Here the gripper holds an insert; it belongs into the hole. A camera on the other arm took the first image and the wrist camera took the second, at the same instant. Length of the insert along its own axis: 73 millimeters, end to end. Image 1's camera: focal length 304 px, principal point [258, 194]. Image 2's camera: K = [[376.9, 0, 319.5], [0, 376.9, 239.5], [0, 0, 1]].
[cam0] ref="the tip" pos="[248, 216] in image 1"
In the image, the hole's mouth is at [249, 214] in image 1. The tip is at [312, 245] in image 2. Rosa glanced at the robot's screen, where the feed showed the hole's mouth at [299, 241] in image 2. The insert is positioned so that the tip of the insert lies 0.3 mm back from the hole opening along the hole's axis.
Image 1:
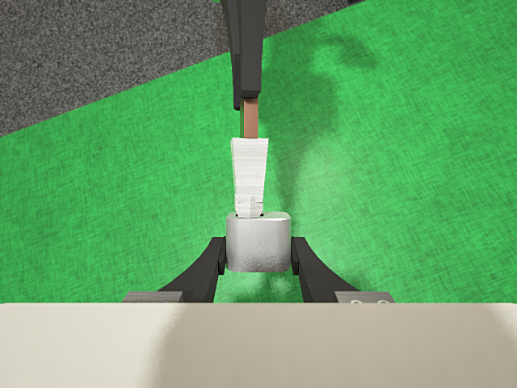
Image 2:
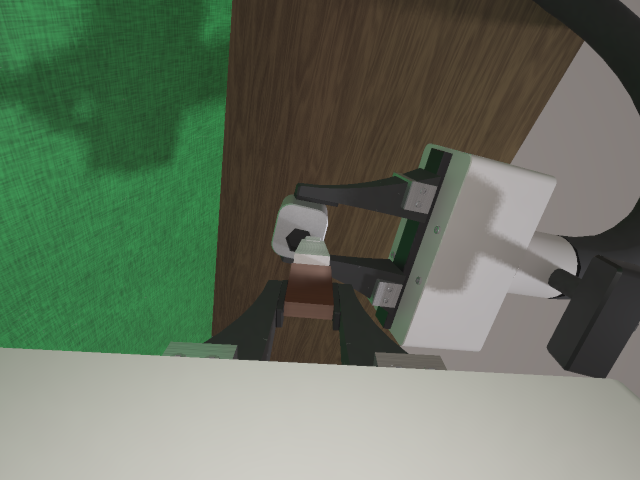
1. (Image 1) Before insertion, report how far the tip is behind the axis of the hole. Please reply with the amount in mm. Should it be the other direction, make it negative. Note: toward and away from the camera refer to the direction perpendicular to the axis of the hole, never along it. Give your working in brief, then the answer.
Image 1: tip at [248, 216], hole at [249, 214]
Image 2: tip at [312, 245], hole at [299, 241]
Let g be the gap along the axis, d the offset away from image 1's camera, and s the offset to the right in image 1
s ≈ -0.6 mm
In image 1 it looks -0.7 mm out along the axis: 0.99 g + 0.13 d = -0.7
In image 2 it looks 7.4 mm across the axis (right is positive): -1.0 d + 0.05 s = 7.4
Solving: g = 0.3 mm, d = -7.4 mm
Answer: -7.4

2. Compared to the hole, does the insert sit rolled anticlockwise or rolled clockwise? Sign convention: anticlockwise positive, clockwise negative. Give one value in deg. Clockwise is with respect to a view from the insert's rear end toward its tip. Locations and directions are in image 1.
9

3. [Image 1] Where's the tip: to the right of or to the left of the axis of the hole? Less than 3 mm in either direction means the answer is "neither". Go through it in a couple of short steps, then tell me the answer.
Tip at [248, 216], hole at [249, 214]
Gap along the axis ≈ 0.3 mm
Pushed straight in, it lands at [248, 217]
Its miss has a component of 1.2 px to the left
Scale that way ≈ 2.07 px/mm
Offset = 1.2 / 2.07 = 0.6 mm
Answer: neither
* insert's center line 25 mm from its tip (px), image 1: [248, 162]
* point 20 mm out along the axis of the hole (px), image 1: [249, 174]
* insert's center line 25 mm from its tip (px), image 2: [311, 262]
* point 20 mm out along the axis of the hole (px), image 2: [297, 254]
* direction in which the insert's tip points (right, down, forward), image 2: [0.00, -0.32, 0.95]
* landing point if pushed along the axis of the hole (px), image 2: [312, 244]

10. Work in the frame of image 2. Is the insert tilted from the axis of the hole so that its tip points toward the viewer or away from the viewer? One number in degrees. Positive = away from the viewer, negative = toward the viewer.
0
